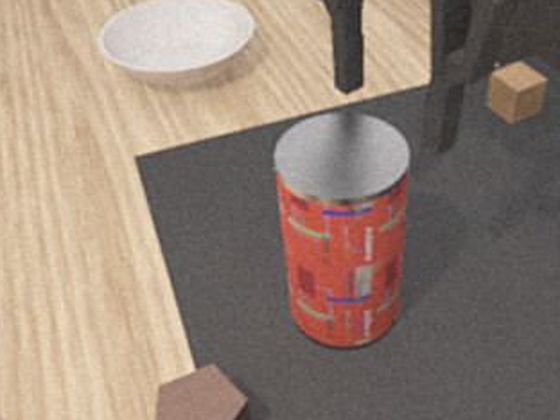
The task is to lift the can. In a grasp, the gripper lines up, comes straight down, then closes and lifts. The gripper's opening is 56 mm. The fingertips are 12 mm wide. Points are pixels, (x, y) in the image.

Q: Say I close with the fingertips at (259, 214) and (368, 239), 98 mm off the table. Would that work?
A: No.
